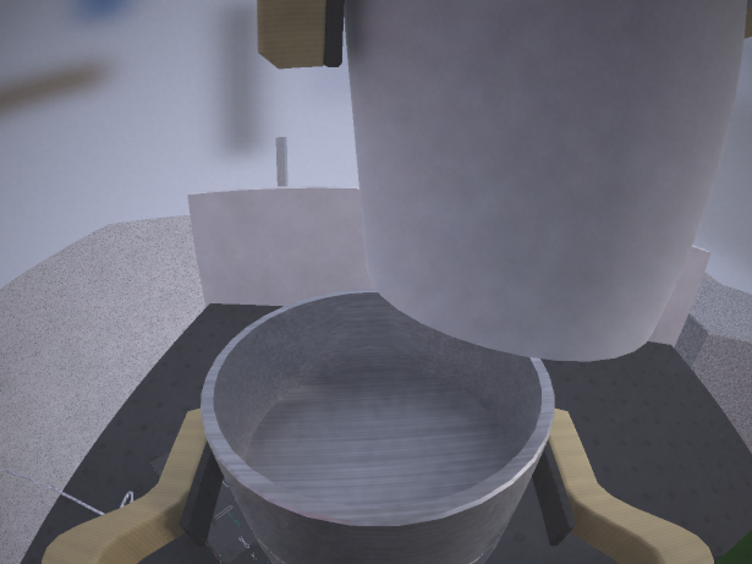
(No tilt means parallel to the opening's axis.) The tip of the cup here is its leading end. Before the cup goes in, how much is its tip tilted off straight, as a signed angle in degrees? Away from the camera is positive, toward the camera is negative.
+2°
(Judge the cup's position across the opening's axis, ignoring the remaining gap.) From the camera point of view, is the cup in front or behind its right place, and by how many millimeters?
Behind, 9 mm
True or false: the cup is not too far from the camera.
False
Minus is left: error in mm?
20 mm
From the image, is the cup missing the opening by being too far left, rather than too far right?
No
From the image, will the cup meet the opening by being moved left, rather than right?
Yes
